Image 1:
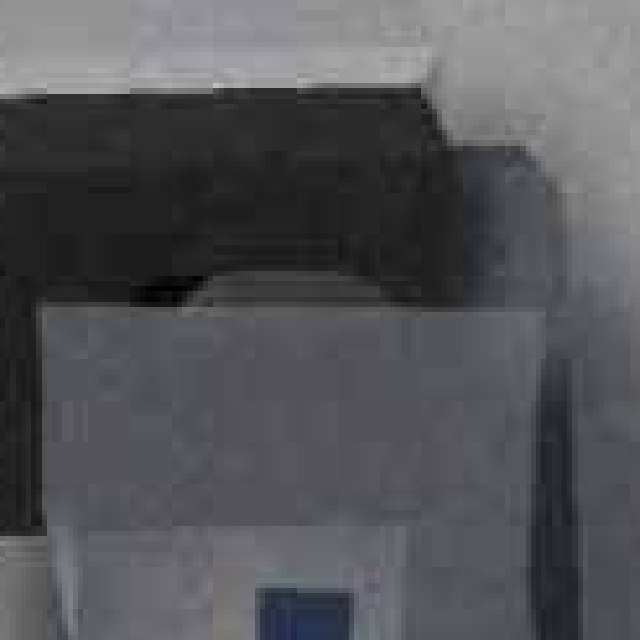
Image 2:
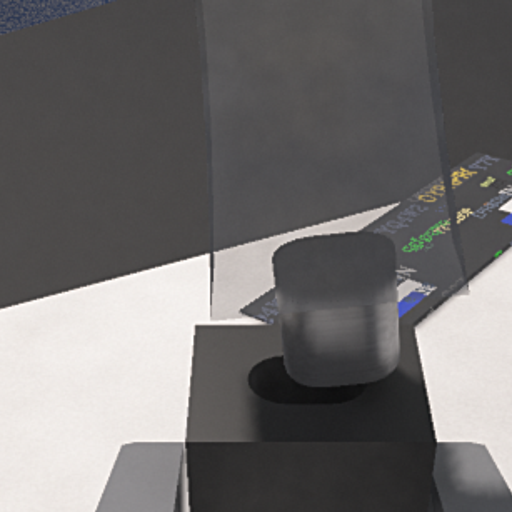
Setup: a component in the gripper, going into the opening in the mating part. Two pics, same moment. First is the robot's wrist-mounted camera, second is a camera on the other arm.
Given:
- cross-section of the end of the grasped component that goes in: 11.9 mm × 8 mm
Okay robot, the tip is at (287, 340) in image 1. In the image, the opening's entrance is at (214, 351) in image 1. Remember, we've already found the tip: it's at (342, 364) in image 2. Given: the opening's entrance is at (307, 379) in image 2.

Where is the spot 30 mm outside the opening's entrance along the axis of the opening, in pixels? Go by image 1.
(289, 625)
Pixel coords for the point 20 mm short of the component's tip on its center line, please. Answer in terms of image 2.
(327, 182)
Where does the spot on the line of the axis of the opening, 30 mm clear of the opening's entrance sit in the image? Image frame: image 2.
(318, 94)
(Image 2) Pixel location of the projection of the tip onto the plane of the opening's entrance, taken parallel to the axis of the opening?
(342, 373)
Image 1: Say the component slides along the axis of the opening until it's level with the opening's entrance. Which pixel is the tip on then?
(284, 331)
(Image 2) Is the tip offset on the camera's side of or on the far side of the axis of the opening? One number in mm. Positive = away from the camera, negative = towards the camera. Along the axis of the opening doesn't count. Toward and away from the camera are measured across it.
1.3
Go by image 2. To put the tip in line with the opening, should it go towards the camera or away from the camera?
towards
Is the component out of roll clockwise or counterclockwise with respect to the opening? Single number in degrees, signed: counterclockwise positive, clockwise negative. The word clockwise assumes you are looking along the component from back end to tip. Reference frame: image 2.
0.2
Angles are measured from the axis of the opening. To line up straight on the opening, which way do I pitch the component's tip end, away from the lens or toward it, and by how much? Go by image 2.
Away from the lens, 2.2°
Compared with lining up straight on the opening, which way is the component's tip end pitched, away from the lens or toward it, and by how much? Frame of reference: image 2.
Toward the lens, 2.2°
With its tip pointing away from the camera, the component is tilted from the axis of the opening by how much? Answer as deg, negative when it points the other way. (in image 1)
4.6
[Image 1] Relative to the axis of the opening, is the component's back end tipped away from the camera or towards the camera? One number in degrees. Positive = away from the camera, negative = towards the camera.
-4.6
